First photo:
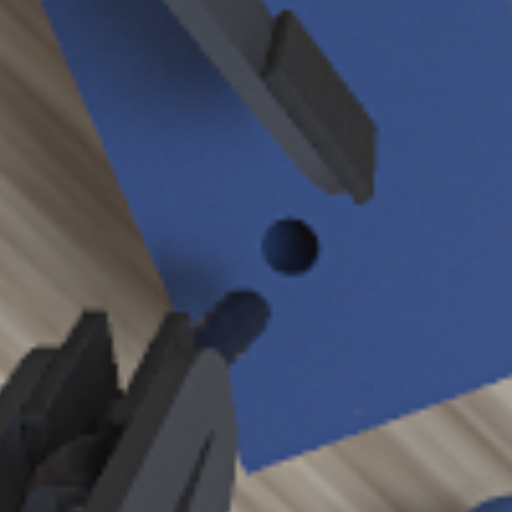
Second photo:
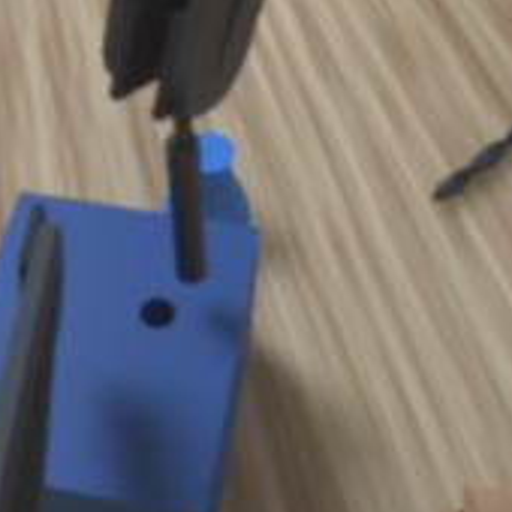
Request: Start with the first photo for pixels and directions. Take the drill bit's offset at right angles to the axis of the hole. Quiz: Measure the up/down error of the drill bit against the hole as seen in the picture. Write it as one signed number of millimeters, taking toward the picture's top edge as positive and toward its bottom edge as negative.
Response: -7 mm
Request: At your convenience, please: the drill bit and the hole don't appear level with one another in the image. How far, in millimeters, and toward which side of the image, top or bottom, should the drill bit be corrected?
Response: Toward the top, 7 mm
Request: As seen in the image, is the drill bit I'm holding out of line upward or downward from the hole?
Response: downward
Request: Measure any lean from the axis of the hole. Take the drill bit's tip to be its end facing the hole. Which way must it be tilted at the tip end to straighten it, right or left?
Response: right
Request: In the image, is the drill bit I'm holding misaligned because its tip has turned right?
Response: No
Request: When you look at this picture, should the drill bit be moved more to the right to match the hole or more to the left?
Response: right
